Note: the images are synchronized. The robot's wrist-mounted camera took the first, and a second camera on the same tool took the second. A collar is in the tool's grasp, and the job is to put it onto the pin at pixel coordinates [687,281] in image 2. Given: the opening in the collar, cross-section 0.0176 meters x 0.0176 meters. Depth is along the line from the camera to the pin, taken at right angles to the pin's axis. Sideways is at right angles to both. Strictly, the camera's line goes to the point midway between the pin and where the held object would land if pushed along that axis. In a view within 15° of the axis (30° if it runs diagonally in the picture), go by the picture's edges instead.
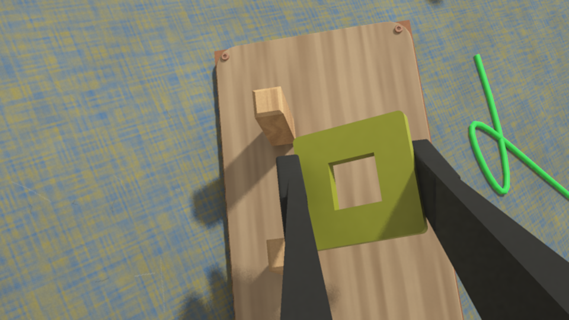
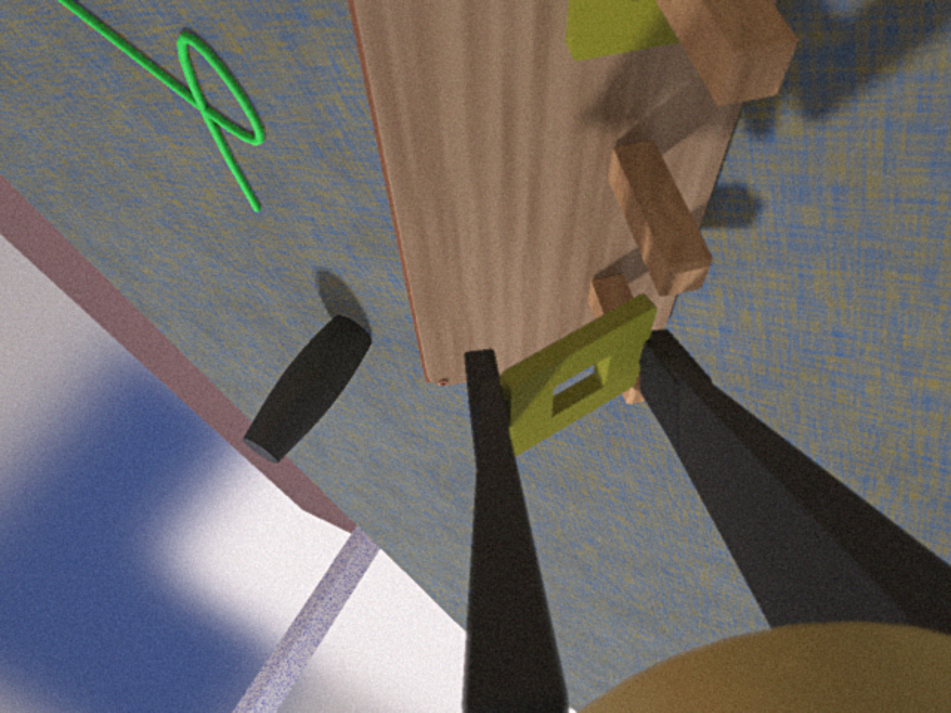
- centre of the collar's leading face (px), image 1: (358, 183)
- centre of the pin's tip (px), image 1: (282, 253)
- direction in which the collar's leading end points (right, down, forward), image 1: [0.45, 0.19, 0.87]
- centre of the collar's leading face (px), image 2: (569, 372)
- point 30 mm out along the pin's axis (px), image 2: (735, 384)
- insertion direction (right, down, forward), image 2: [-0.22, -0.84, 0.50]
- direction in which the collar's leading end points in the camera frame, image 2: [-0.52, -0.73, 0.45]
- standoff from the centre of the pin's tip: 7 mm
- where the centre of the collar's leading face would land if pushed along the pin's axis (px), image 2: (561, 350)
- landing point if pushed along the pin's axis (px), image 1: (359, 187)
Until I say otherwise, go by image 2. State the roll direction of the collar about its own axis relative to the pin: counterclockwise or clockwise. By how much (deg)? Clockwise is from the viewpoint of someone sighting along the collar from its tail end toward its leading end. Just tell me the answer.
counterclockwise, 1 degree
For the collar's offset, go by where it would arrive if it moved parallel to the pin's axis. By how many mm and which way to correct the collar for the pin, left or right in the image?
36 mm right
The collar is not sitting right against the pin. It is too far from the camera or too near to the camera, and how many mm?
Too far from the camera, by 10 mm.
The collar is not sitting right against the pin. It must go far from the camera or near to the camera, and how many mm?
Near to the camera, by 10 mm.
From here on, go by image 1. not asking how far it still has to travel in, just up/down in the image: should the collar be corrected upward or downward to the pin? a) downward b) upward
a
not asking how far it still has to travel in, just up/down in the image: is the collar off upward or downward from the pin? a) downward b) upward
b
